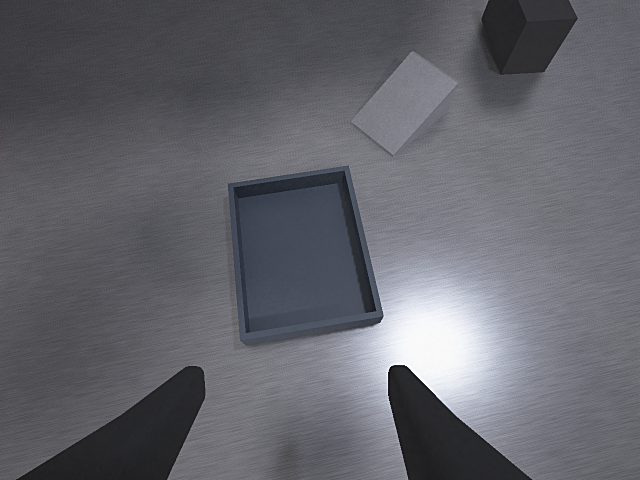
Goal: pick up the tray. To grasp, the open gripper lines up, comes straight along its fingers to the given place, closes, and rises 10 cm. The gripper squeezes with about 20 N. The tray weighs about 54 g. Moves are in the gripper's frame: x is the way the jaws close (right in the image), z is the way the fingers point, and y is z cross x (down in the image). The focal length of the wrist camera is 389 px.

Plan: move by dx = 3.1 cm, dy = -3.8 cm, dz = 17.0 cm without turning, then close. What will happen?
It's held firmly, and lifts cleanly.

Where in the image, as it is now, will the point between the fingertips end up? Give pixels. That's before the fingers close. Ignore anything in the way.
[353, 209]
